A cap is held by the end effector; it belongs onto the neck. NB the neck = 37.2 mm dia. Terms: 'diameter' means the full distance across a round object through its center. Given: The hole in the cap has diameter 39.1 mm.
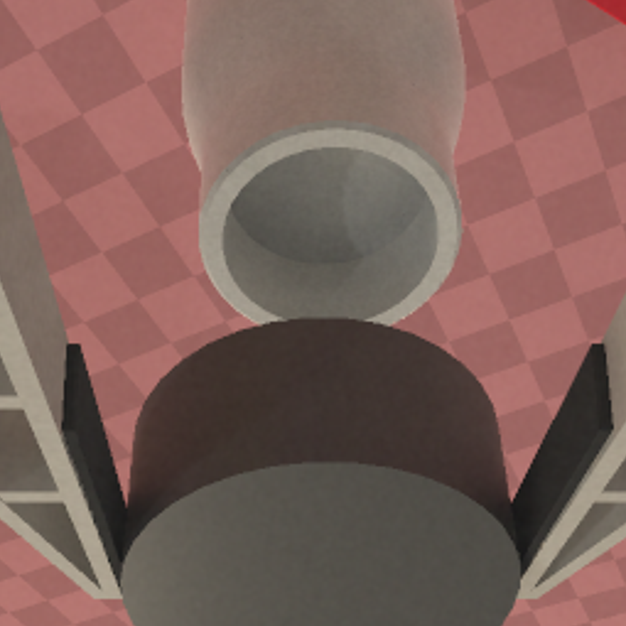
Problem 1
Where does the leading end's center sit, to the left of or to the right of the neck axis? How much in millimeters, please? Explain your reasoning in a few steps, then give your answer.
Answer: Leading end at [315, 455], neck at [330, 243]
Gap along the axis ≈ 44.5 mm
Pushed straight on, it lands at [307, 215]
Its miss has a component of 21.7 px to the left
Scale that way ≈ 7.18 px/mm
Offset = 21.7 / 7.18 = 3.0 mm
Final answer: Left, 3.0 mm
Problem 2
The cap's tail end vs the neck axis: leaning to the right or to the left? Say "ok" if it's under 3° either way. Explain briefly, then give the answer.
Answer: Leading end at [315, 455]
10 mm back along its center line: [317, 523]
If it were straight, that would be at [317, 523]
The difference has a component of 0.0 px to the left
At about 9.01 px/mm, that's 0.0 / 9.01 = 0.0 mm
Its tail end leans asin(0.0 / 10) = 0° that way
Final answer: ok
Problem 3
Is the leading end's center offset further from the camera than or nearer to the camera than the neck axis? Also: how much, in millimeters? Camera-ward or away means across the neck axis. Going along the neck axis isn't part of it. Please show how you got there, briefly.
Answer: Leading end at [315, 455], neck at [330, 243]
Gap along the axis ≈ 44.5 mm
Pushed straight on, it lands at [307, 215]
Its miss has a component of 29.6 px nearer to the camera
Scale that way ≈ 5.98 px/mm
Offset = 29.6 / 5.98 = 4.9 mm
Final answer: Nearer, 4.9 mm
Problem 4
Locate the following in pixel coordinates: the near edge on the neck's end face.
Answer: [326, 129]
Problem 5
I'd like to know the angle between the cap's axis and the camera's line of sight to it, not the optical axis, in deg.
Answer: 48°
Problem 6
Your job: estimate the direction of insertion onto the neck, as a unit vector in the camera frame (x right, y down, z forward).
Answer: [0.00, -0.82, 0.58]
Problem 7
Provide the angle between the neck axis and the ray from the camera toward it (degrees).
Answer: 38°
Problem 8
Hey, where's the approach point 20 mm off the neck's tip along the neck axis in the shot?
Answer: [334, 341]
